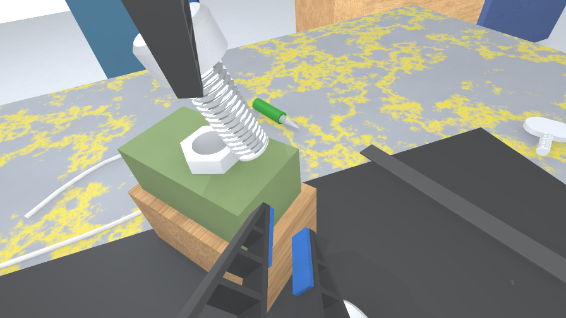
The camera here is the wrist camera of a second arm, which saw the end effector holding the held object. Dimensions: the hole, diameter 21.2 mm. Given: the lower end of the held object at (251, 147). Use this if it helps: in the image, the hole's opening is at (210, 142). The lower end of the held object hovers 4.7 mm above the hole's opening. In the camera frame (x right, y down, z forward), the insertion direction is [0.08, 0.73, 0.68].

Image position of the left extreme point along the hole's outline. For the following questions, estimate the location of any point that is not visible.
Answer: (191, 146)
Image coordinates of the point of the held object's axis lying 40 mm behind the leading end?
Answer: (209, 85)
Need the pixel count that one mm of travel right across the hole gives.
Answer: 1.8
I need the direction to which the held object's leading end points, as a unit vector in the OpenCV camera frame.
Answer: [0.36, 0.61, 0.70]
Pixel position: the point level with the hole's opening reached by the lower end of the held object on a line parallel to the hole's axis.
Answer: (253, 153)
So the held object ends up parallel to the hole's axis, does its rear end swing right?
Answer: Yes
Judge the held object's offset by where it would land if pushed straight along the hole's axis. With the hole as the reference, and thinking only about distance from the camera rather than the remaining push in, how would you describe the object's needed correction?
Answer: Further from the camera
